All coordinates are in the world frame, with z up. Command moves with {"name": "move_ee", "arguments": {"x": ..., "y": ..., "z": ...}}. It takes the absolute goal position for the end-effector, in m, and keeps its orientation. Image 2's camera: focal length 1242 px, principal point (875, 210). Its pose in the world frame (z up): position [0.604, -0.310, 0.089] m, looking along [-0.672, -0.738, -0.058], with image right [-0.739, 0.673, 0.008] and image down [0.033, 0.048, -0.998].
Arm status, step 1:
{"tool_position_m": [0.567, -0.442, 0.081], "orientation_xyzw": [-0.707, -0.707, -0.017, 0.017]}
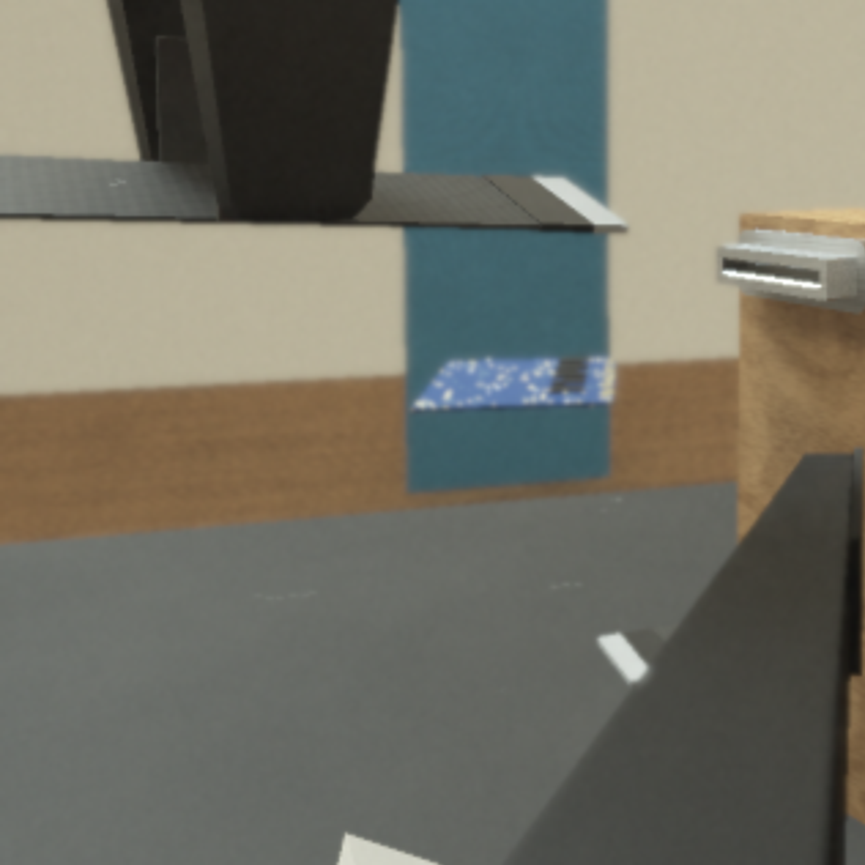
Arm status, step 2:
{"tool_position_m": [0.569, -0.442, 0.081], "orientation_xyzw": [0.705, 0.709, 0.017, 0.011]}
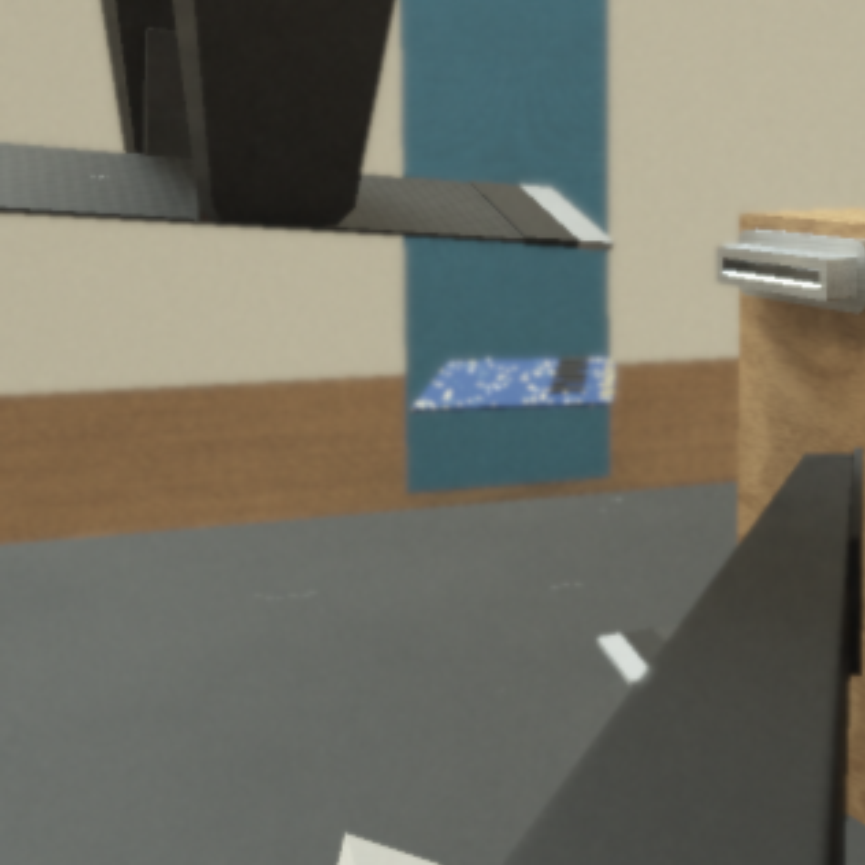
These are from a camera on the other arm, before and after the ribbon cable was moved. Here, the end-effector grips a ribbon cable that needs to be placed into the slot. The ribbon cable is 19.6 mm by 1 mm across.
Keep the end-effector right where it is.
{"name": "move_ee", "arguments": {"x": 0.569, "y": -0.442, "z": 0.081}}

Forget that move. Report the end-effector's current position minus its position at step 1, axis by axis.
[0.002, 0.000, 0.000]

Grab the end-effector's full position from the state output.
[0.569, -0.442, 0.081]
